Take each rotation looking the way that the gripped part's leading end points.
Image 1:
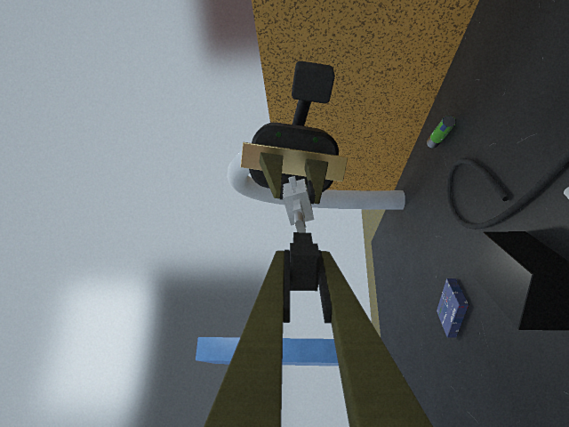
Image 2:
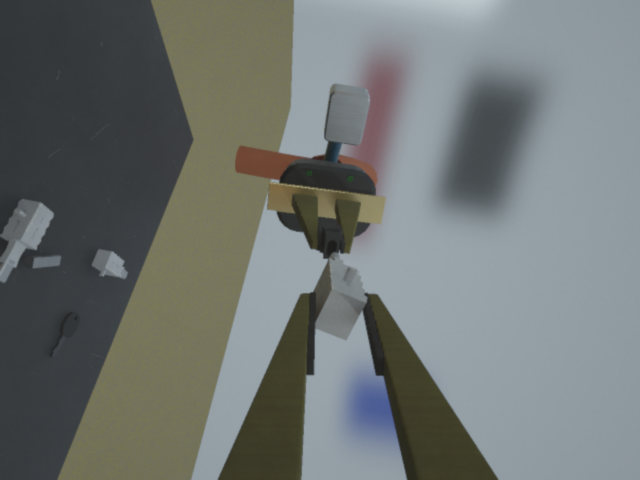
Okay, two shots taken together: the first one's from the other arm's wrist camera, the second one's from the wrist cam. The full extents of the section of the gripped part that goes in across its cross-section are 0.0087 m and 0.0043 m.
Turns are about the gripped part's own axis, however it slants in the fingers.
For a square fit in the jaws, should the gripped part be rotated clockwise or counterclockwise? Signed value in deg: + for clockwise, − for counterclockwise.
-24
